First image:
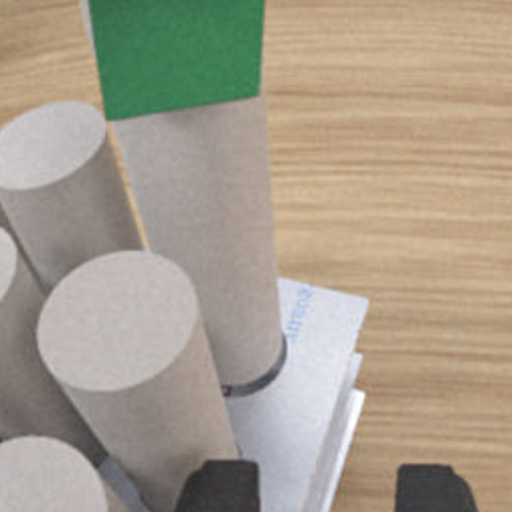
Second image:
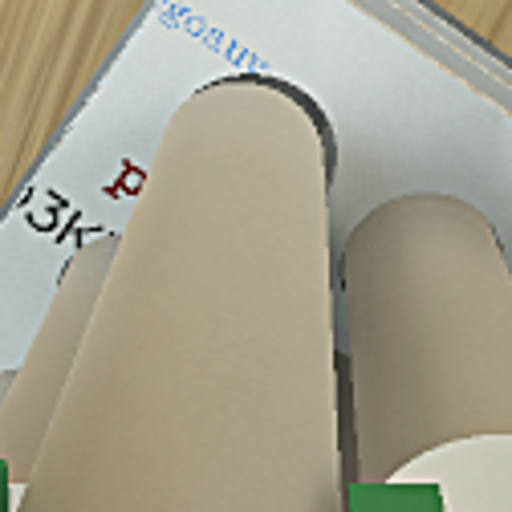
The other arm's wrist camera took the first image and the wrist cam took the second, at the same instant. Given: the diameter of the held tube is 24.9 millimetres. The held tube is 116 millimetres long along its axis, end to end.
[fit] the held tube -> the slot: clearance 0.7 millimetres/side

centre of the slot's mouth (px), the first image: (235,351)
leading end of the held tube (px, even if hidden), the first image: (233,343)
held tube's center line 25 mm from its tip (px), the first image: (221,284)
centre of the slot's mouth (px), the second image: (251,155)
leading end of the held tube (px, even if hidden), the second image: (241,158)
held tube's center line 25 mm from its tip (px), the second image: (230,225)
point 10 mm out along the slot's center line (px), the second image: (248,179)
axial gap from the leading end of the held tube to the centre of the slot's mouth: 1.3 mm
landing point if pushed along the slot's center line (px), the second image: (241,155)
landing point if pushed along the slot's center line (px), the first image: (233,346)
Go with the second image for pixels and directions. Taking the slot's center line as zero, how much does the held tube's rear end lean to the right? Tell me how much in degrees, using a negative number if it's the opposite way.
0
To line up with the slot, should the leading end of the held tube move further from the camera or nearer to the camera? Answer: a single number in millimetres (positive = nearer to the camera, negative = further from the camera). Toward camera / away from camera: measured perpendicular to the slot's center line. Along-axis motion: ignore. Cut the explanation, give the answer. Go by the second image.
0.3
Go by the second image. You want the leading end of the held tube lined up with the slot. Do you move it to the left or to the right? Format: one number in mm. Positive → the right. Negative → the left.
1.4
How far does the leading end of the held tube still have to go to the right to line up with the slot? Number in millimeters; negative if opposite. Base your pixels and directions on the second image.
1.4
